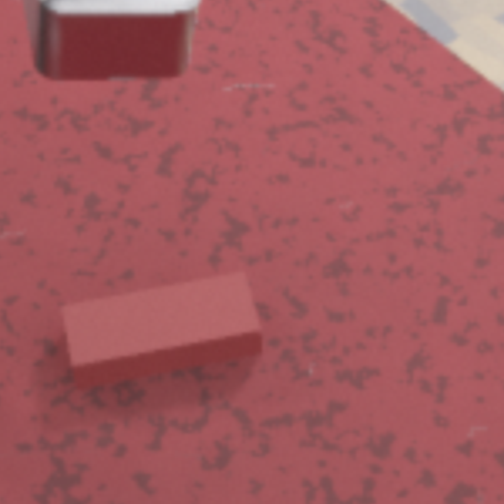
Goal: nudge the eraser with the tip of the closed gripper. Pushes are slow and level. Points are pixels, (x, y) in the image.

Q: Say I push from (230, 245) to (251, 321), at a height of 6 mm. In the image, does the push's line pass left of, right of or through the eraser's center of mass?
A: Right of it

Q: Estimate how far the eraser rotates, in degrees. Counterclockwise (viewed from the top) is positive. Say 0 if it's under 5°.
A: -30
